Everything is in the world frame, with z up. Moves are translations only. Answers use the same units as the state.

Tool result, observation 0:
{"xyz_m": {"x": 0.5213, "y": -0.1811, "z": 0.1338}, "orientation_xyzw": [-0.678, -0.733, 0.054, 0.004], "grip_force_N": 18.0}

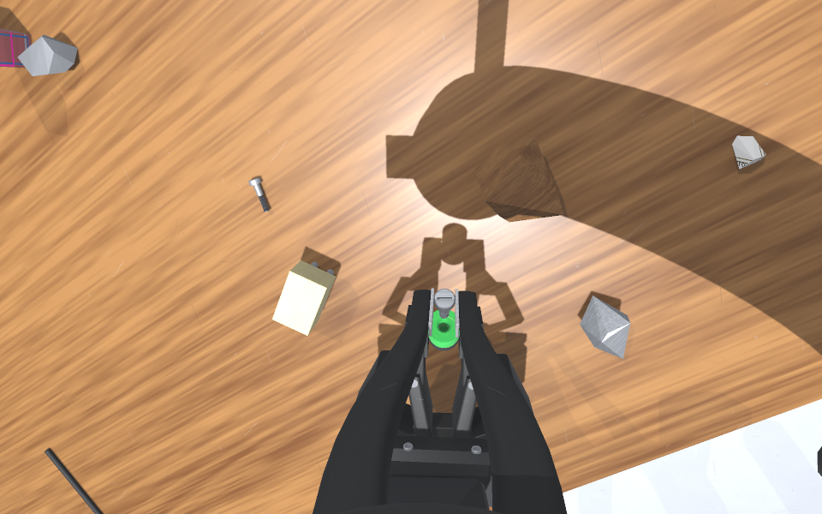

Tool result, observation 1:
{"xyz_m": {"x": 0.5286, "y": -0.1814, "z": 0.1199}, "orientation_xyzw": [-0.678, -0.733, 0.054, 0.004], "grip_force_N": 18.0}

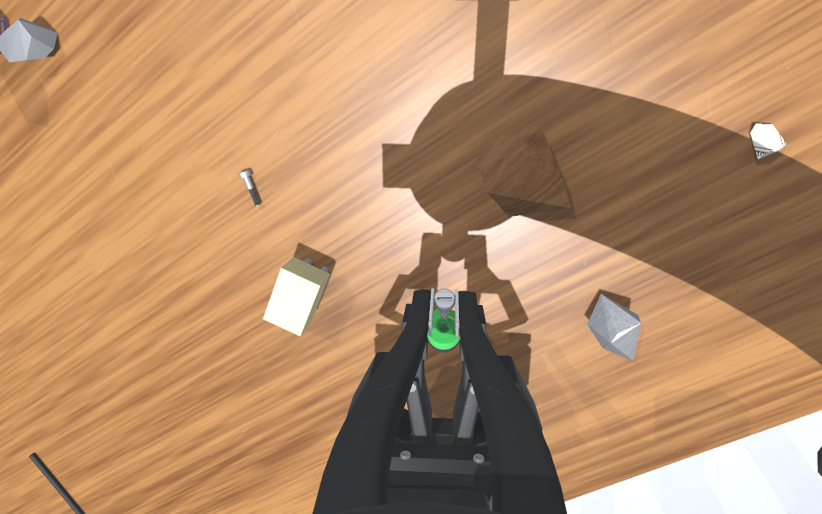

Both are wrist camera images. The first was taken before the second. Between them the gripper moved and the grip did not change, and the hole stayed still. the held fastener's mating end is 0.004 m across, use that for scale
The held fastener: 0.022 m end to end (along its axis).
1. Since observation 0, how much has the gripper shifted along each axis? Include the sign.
{"x": 0.0073, "y": -0.0003, "z": -0.0139}
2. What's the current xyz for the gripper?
{"x": 0.5286, "y": -0.1814, "z": 0.1199}
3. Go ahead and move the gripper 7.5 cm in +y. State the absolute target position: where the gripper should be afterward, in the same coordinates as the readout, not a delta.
{"x": 0.5286, "y": -0.1064, "z": 0.1199}
